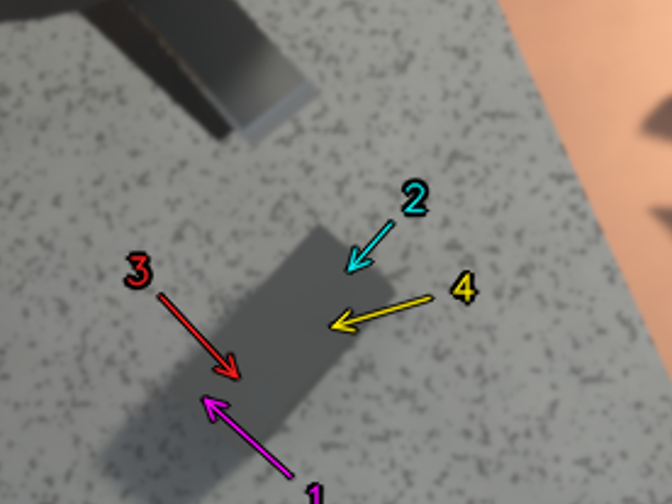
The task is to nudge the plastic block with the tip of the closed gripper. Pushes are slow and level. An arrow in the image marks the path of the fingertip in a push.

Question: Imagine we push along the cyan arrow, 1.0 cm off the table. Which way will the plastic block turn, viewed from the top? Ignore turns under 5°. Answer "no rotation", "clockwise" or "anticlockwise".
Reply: no rotation
